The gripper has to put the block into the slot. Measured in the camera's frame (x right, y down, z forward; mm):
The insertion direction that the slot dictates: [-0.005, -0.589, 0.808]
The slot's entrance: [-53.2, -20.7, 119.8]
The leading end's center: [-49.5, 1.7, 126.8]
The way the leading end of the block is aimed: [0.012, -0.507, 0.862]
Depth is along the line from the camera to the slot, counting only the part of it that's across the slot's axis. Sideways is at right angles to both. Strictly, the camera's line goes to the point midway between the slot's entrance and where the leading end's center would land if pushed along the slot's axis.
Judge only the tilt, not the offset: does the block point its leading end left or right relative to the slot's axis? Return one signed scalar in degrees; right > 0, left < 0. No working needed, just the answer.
4.2
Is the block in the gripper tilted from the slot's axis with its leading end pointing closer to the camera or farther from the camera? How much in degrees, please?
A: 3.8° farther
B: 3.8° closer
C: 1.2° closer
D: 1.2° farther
A
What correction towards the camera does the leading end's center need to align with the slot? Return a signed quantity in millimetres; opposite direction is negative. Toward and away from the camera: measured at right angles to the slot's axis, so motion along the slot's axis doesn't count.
15.3
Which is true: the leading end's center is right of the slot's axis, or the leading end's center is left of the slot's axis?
right
